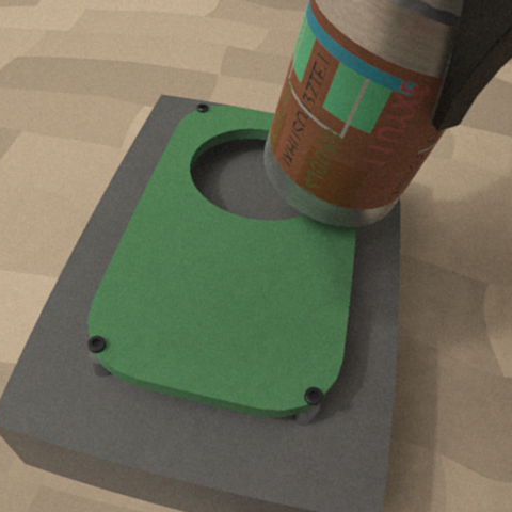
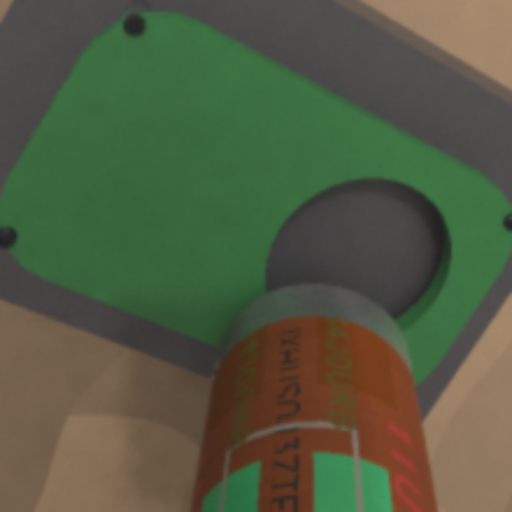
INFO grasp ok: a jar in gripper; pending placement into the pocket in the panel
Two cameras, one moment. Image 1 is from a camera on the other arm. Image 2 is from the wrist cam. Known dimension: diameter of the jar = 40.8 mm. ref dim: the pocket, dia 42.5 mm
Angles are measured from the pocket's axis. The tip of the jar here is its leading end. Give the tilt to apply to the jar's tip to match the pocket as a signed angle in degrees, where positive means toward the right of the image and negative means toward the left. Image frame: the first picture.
+6°
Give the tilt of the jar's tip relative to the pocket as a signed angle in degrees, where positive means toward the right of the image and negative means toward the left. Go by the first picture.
-6°
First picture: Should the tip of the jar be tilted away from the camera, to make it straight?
No
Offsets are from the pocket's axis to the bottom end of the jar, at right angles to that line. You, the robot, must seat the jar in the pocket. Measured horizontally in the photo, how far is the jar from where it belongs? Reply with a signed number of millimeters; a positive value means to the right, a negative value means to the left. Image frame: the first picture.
+20.4 mm
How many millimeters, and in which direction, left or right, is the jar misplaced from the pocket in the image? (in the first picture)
20.4 mm, right
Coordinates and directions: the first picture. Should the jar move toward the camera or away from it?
away
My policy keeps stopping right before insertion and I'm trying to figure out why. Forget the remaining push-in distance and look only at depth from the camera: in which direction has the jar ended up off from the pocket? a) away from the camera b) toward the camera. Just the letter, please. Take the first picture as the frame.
b
